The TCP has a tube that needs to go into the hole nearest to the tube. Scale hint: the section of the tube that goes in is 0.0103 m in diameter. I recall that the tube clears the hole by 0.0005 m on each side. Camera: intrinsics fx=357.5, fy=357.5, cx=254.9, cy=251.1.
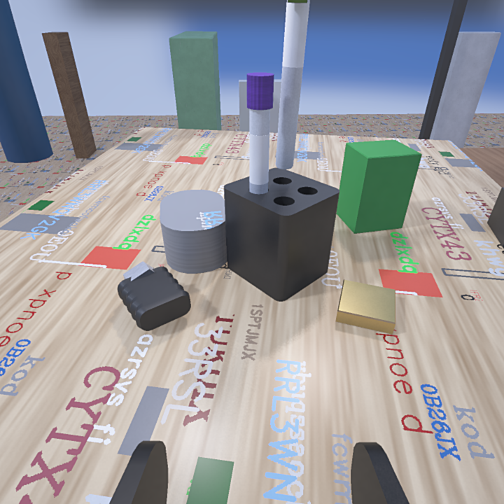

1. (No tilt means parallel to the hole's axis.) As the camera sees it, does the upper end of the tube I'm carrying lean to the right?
Yes
